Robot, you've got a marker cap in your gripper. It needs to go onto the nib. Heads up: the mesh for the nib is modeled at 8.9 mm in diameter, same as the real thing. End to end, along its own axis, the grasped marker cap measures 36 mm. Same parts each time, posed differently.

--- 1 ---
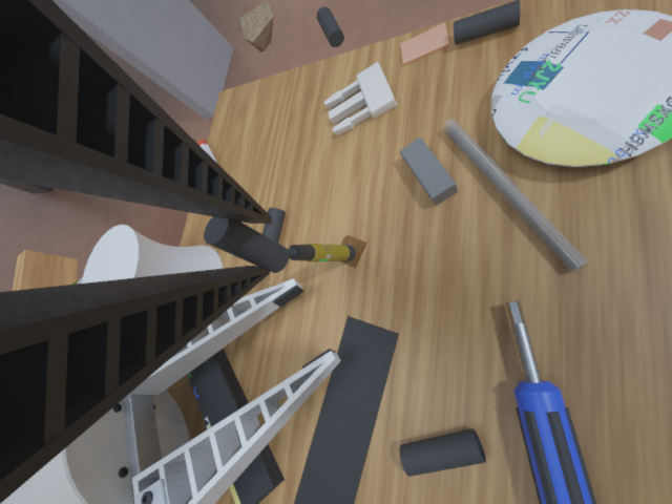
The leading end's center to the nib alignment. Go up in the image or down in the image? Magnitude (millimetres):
3 mm up
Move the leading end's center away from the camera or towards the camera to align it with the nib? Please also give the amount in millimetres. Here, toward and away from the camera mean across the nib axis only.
2 mm away
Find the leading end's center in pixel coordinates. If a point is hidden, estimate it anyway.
[278, 259]
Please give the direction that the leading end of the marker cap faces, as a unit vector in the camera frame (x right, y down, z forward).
[0.51, 0.36, 0.78]

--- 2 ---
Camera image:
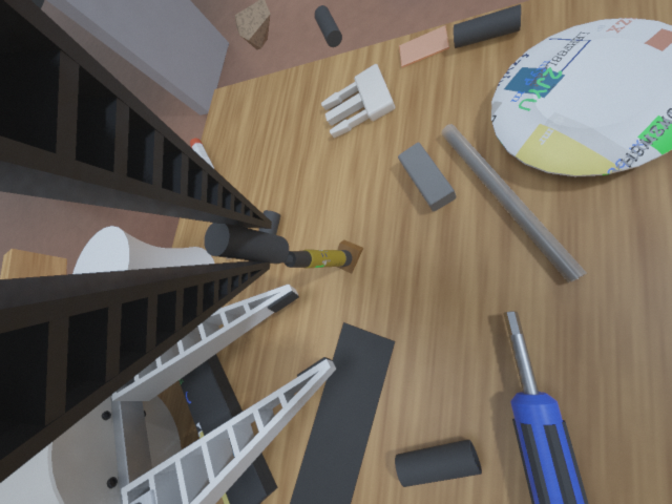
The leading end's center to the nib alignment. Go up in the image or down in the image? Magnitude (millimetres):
4 mm down
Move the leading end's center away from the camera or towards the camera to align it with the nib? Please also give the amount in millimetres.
1 mm away
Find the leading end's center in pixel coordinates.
[278, 250]
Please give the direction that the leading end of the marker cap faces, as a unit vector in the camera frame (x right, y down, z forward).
[0.48, 0.13, 0.87]

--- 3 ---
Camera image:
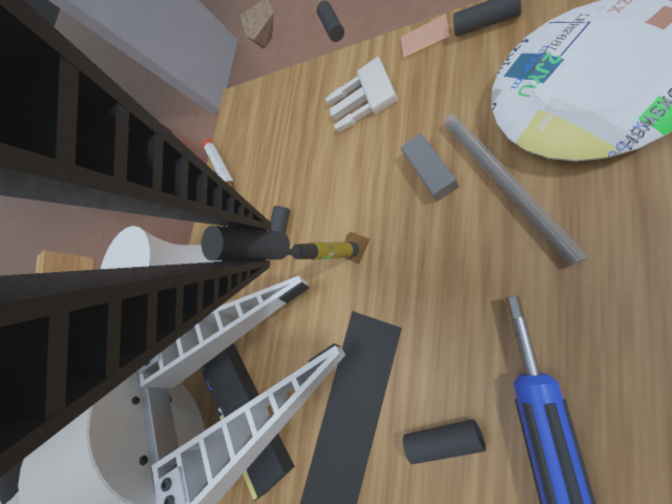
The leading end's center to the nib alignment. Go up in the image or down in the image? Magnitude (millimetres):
3 mm down
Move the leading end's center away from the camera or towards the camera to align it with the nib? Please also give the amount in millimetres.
5 mm away
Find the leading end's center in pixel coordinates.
[279, 245]
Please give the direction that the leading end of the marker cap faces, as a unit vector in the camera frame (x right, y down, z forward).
[0.56, 0.02, 0.83]

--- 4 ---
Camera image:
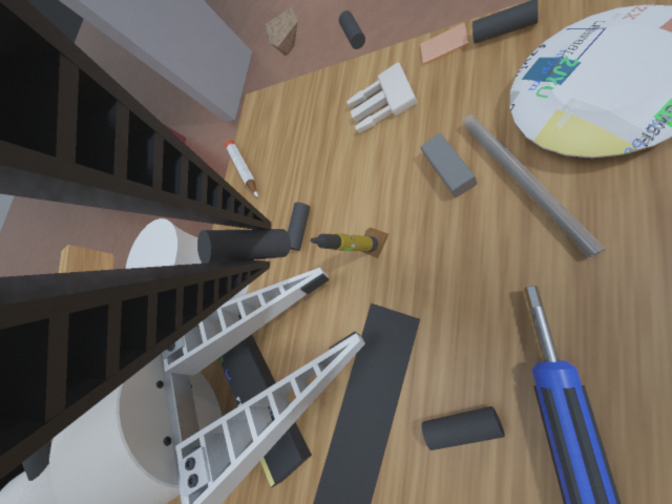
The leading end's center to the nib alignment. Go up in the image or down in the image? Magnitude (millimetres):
2 mm up
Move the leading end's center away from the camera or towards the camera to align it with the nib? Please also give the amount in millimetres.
2 mm away
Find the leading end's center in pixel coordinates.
[282, 243]
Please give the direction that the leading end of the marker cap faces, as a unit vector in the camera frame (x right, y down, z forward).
[0.72, -0.05, 0.69]

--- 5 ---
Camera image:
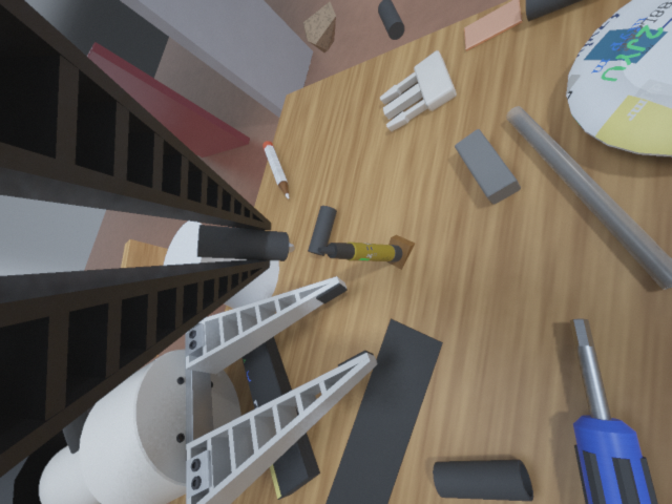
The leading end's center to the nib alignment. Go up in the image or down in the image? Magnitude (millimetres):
1 mm down
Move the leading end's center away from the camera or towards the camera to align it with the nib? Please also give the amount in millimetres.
1 mm towards
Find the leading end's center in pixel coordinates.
[285, 246]
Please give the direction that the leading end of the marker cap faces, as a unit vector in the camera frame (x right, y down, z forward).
[0.90, 0.07, 0.42]

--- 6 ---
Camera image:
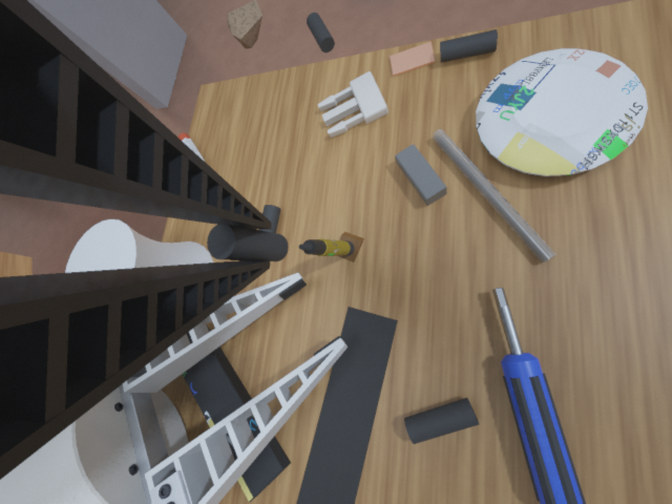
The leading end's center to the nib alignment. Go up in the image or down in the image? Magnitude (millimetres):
1 mm up
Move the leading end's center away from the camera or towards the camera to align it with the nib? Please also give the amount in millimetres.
3 mm towards
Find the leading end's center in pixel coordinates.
[276, 247]
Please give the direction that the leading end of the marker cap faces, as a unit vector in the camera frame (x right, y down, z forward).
[0.40, 0.07, 0.91]

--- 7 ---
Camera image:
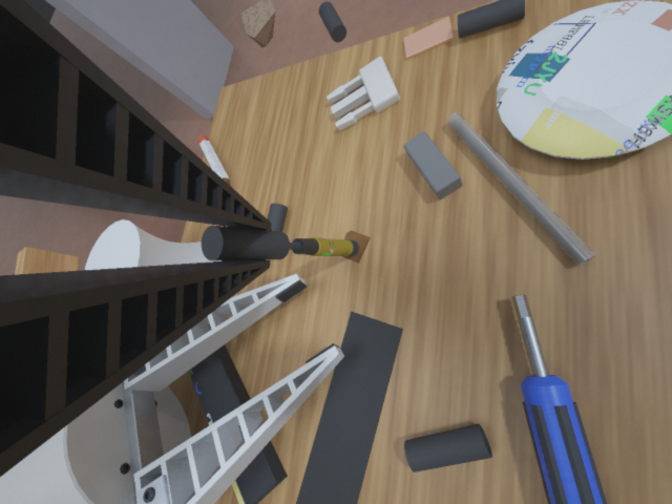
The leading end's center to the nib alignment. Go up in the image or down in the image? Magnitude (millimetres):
0 mm
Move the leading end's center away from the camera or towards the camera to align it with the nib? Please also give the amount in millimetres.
0 mm
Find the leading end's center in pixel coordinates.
[279, 245]
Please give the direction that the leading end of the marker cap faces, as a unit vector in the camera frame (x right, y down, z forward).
[0.56, 0.02, 0.83]

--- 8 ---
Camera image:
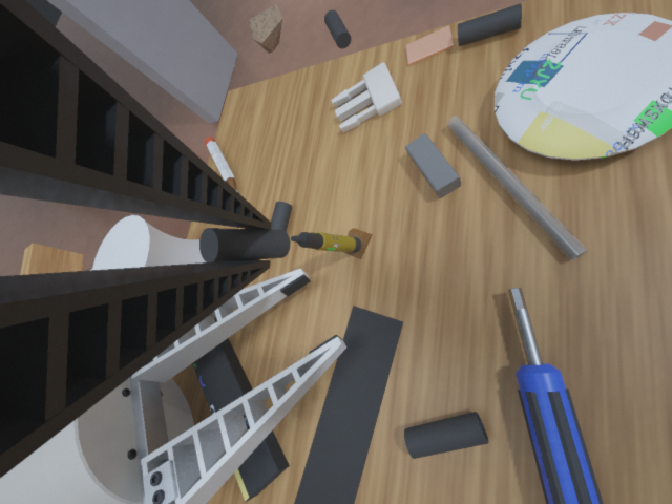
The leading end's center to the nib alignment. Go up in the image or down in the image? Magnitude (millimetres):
3 mm up
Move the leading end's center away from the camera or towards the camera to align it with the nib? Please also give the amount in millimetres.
3 mm away
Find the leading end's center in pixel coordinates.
[280, 243]
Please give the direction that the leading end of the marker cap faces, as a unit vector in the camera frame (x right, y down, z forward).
[0.62, -0.02, 0.79]
